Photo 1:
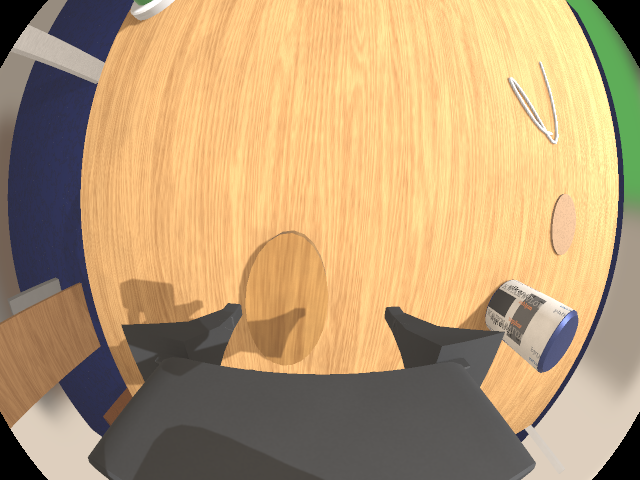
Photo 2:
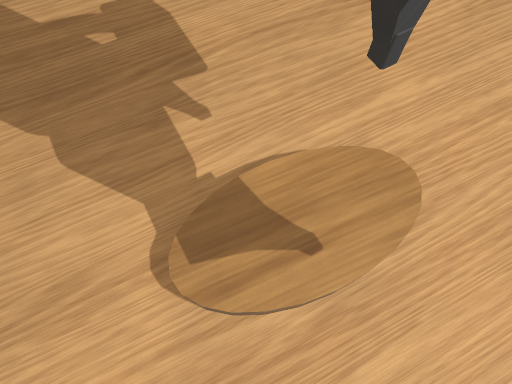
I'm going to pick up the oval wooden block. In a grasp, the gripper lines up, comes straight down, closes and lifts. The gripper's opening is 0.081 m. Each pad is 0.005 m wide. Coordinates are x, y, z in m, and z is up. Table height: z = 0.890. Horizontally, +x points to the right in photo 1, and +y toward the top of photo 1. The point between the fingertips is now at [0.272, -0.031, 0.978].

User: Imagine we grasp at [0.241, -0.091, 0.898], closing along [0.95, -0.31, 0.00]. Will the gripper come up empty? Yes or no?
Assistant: No
